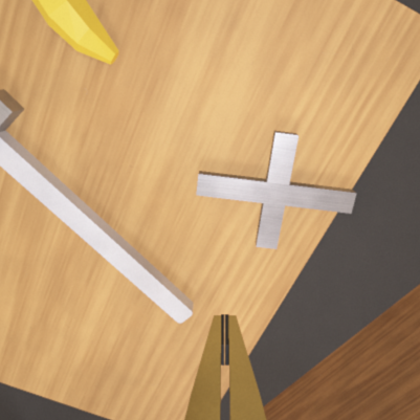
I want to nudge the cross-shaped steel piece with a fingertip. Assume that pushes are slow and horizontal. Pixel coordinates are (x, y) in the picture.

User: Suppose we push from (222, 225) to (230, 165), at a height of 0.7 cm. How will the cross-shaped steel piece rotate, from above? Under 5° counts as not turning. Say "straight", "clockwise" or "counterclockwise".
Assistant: clockwise
